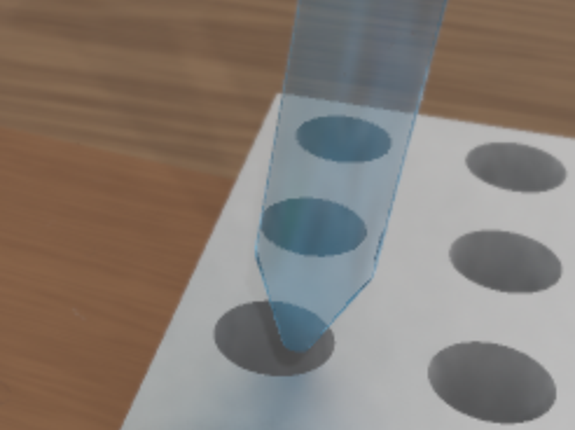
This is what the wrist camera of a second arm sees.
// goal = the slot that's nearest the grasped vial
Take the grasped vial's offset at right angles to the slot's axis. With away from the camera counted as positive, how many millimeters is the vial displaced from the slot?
-1.4 mm
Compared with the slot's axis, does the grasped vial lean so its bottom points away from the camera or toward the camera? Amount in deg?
0.3° away
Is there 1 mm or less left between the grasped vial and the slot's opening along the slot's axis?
Yes
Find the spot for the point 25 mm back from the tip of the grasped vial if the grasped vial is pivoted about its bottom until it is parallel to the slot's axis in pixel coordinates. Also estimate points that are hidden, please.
[313, 223]
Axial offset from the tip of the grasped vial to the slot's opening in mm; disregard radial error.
0.5 mm
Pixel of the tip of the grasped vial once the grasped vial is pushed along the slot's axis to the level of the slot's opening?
[296, 344]
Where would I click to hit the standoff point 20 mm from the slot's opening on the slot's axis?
[286, 244]
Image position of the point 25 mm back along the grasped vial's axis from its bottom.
[322, 225]
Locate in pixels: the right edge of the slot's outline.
[334, 344]
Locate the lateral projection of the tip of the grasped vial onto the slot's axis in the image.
[274, 334]
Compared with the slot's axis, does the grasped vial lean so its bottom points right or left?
Left
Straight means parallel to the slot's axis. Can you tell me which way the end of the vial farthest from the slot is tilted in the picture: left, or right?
Right
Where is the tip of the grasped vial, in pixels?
[296, 342]
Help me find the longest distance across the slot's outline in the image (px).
122
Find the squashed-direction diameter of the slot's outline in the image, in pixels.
74
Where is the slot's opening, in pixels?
[274, 337]
